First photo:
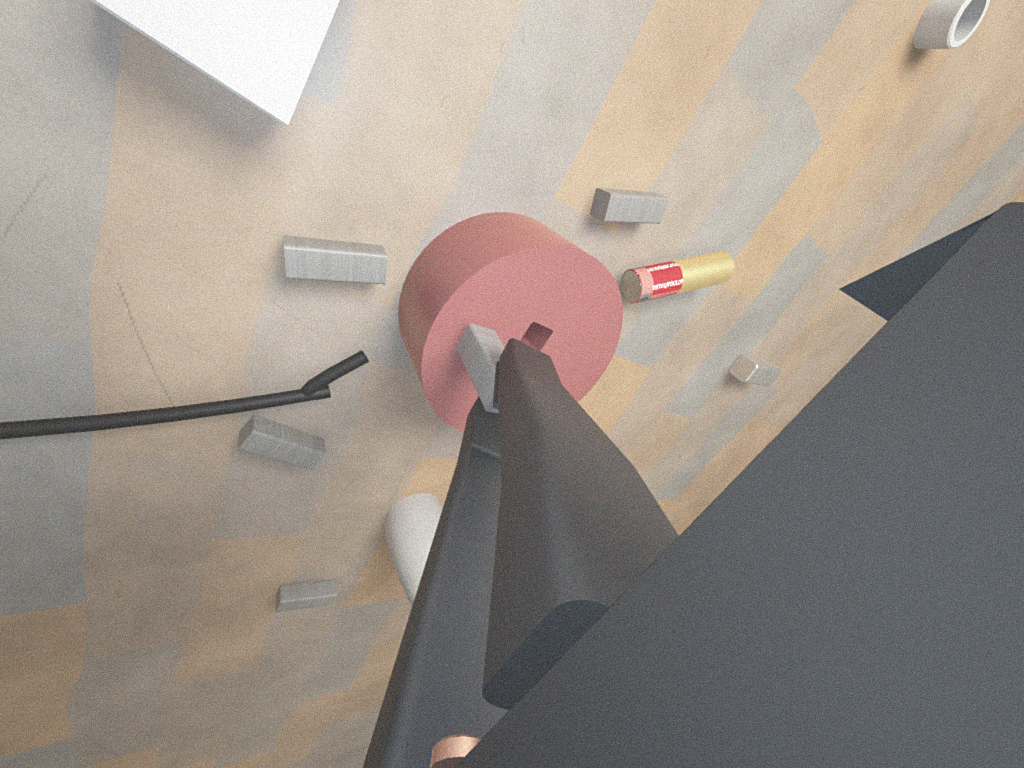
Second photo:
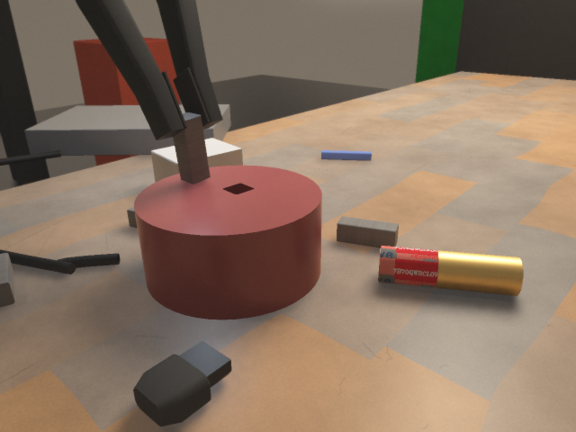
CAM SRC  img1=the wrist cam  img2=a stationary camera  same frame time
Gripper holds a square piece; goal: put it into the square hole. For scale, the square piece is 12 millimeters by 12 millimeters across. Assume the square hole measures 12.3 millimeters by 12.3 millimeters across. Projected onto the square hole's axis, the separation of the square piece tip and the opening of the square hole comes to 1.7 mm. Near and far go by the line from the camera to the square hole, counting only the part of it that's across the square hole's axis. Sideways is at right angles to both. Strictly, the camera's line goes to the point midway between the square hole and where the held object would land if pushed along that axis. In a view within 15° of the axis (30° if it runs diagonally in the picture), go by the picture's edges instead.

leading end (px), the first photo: [475, 339]
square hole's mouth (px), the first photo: [535, 338]
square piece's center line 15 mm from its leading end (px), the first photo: [488, 364]
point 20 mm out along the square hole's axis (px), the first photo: [559, 365]
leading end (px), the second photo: [195, 178]
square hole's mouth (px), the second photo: [238, 188]
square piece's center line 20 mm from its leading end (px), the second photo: [189, 142]
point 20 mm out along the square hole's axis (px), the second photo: [236, 151]
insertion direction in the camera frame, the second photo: [0.02, 0.91, 0.41]
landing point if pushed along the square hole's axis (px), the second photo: [195, 181]
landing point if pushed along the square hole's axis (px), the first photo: [474, 337]

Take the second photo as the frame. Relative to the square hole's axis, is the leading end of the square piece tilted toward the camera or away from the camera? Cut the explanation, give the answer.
away

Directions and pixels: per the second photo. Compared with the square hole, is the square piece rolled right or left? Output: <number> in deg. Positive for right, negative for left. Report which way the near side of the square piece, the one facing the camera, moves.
+4

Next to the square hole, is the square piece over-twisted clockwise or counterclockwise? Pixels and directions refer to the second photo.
counterclockwise

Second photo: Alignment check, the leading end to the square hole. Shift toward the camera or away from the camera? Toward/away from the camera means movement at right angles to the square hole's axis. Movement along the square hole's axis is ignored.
toward

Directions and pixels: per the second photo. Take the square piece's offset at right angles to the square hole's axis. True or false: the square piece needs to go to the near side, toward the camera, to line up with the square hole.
True

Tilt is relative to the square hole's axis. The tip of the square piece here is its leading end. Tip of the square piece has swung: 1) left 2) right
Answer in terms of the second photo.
2

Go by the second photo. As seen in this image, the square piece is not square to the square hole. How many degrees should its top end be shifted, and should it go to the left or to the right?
3 degrees, to the right
